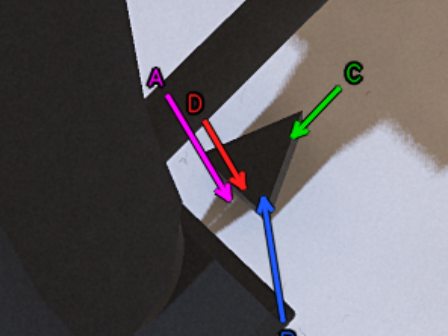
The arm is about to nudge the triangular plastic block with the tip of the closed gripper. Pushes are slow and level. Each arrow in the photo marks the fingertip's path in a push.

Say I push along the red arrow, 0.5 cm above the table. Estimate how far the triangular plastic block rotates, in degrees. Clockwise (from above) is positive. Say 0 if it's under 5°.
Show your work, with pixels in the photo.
The push goes from [204, 121] to [243, 187].
In the photo, it goes mostly down.
The center of mass is at [257, 166]. Projected to the push's height, it's at [259, 170].
The push's line passes left of the center of mass.
Pushing down, left of the center of mass, turns it counterclockwise.
Answer: -37
